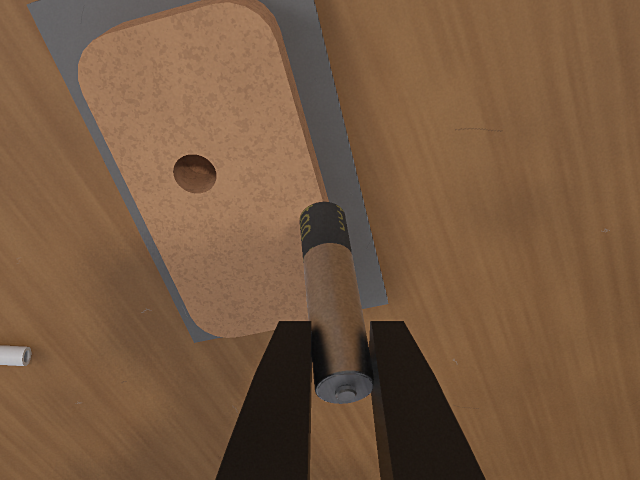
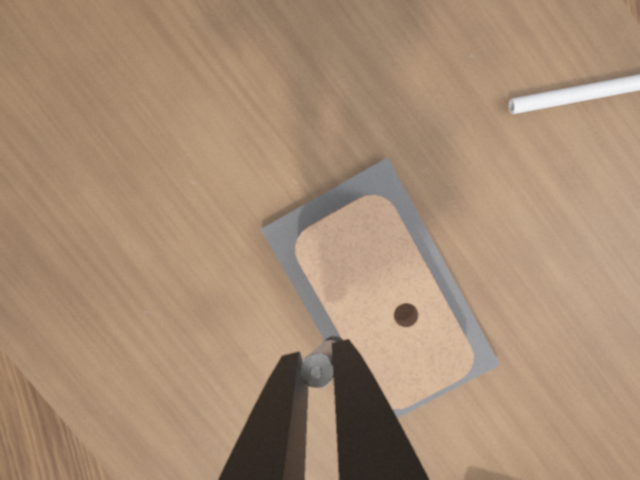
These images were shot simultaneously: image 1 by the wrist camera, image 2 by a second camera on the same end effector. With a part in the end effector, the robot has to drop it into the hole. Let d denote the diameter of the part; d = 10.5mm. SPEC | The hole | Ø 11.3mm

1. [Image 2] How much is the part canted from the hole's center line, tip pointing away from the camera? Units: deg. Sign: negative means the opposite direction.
13

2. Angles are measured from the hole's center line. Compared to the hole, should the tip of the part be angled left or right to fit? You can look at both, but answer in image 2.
Left.

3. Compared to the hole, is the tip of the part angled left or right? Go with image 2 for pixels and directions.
Right.

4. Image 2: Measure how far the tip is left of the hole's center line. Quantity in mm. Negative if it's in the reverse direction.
33.1

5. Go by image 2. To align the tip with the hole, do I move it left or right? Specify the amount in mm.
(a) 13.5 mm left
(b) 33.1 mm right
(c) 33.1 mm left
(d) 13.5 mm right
b
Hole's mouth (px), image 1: x=194, y=174
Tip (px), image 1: x=322, y=218
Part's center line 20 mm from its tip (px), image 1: x=331, y=284
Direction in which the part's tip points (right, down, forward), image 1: [-0.09, -0.69, 0.72]
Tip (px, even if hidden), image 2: x=334, y=349
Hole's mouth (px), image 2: x=406, y=315
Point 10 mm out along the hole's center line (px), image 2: x=410, y=321
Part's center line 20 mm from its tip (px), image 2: x=327, y=357
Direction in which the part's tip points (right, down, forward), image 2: [0.16, 0.09, 0.98]
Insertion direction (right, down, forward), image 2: [0.02, -0.10, 1.00]
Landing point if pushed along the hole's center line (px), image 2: x=334, y=332
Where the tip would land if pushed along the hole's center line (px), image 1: x=322, y=176
